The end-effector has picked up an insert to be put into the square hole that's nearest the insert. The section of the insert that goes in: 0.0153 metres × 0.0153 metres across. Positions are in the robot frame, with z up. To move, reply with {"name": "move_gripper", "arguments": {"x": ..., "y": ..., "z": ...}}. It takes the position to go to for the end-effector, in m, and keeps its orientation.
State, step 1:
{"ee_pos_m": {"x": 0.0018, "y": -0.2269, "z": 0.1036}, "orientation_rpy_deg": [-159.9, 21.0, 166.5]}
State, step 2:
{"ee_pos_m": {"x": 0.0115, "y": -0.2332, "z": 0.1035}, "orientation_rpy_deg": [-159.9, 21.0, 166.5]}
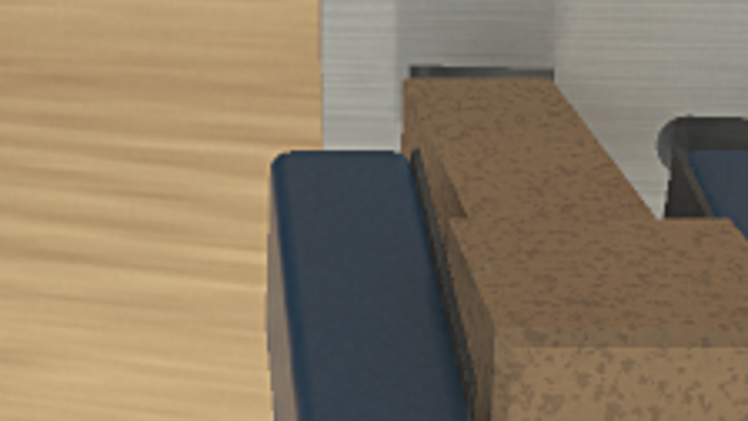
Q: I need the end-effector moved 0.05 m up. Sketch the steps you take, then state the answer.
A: Now at {"x": 0.0115, "y": -0.2332, "z": 0.1035}
Move by {"x": 0.0000, "y": 0.0000, "z": 0.0500}
x: 0.0115 + 0.0000 = 0.0115
y: -0.2332 + 0.0000 = -0.2332
z: 0.1035 + 0.0500 = 0.1535
Final answer: {"name": "move_gripper", "arguments": {"x": 0.0115, "y": -0.2332, "z": 0.1535}}
